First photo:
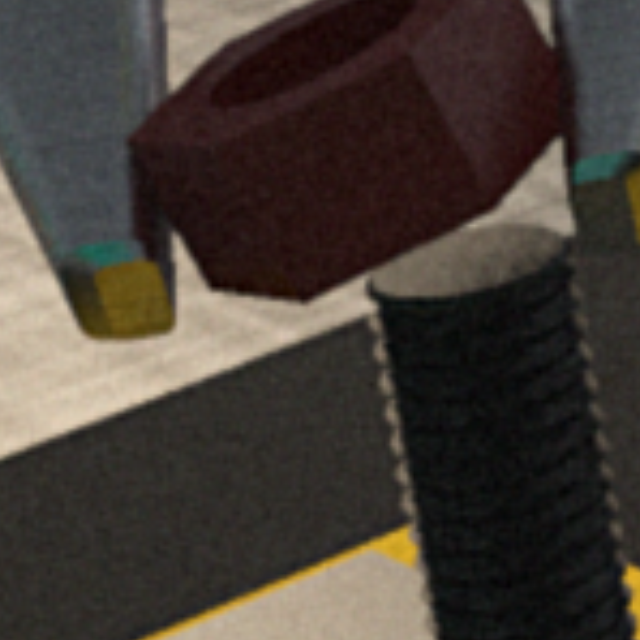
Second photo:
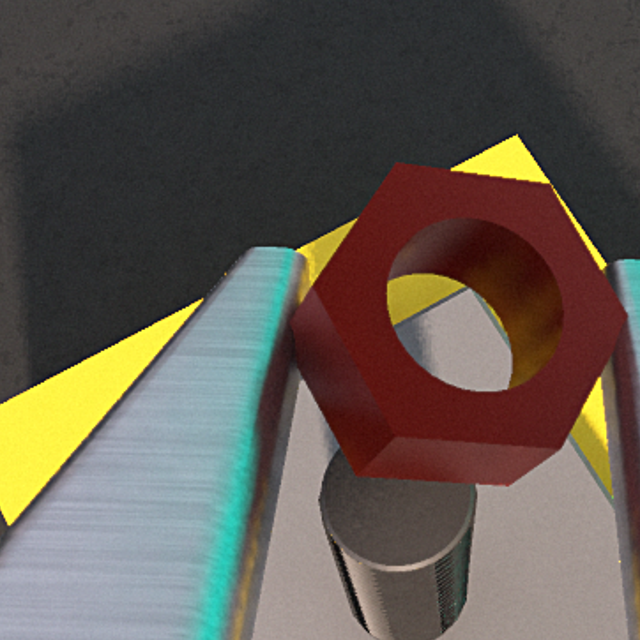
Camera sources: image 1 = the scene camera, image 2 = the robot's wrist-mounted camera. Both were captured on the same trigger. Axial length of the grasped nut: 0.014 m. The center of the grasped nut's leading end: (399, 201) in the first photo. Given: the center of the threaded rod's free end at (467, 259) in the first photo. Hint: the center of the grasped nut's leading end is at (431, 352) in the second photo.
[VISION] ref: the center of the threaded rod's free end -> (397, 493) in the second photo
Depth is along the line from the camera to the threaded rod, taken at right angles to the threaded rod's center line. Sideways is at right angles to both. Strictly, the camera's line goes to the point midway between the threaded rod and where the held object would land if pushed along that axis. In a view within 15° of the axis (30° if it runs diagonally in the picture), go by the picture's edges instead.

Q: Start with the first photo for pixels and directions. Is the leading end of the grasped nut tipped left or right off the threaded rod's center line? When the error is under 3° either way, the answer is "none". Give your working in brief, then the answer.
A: Leading end at (399, 201)
10 mm back along its center line: (336, 88)
If it were straight, that would be at (377, 75)
The difference has a component of 42.1 px left
At about 14.31 px/mm, that's 42.1 / 14.31 = 2.9 mm
Its upper end leans asin(2.9 / 10) = 17° that way, so its leading end points right
So: right

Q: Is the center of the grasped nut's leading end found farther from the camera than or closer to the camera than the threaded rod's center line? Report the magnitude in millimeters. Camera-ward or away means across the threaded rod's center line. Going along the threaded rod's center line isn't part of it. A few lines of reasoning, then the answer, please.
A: The first photo: leading end at (399, 201), threaded rod at (467, 259)
The second photo: leading end at (431, 352), threaded rod at (397, 493)
Let g be the gap along the axis, d the offset away from the first photo's camera, and s the offset to the right in the first photo
s ≈ -4.0 mm
In the first photo it looks 5.2 mm out along the axis: 0.94 g + 0.34 d = 5.2
In the second photo it looks 13.0 mm out along the axis: 0.25 g - 0.97 d + 0.06 s = 13.0
Solving: g = 9.6 mm, d = -11.2 mm
So: 11.2 mm closer

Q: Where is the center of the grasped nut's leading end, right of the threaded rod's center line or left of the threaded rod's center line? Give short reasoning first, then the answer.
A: Leading end at (399, 201), threaded rod at (467, 259)
Gap along the axis ≈ 9.6 mm
Pushed straight on, it lands at (421, 320)
Its miss has a component of 56.0 px left
Scale that way ≈ 13.84 px/mm
Offset = 56.0 / 13.84 = 4.0 mm
So: left
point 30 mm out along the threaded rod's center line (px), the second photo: (387, 399)
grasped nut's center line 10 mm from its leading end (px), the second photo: (464, 316)
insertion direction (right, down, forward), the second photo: [-0.03, 0.39, 0.92]
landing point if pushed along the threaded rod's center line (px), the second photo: (432, 384)
